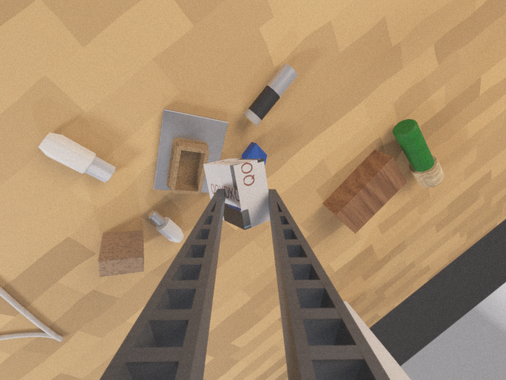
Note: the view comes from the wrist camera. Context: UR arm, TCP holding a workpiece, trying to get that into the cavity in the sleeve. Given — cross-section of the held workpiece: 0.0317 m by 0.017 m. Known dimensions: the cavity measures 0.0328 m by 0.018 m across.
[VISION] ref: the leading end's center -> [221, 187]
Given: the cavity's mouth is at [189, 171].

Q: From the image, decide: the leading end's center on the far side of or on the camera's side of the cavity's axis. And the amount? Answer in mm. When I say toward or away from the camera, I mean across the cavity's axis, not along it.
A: camera's side, 5.3 mm
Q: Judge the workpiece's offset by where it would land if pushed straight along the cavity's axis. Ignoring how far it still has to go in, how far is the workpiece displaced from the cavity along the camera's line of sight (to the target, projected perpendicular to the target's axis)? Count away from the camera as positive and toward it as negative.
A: -5.3 mm
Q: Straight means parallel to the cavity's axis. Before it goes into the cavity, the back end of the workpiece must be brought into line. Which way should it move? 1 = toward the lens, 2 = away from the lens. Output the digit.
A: 2
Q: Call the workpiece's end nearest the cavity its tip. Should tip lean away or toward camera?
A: toward
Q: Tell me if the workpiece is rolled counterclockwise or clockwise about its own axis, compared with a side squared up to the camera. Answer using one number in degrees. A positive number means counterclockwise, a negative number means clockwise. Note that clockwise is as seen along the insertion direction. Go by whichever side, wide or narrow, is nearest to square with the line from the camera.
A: 25
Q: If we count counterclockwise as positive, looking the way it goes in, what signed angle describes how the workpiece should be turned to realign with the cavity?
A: -17°
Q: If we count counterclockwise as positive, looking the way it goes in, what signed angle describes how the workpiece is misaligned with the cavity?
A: 17°
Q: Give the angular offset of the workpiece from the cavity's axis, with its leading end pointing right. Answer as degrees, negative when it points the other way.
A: -18
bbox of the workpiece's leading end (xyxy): [203, 158, 237, 215]
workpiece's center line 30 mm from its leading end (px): [246, 192]
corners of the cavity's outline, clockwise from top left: [181, 150], [205, 153], [197, 191], [174, 190]
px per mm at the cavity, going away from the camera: 1.2
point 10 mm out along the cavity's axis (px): [192, 177]
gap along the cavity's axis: 47.8 mm
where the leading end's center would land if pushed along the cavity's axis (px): [204, 158]
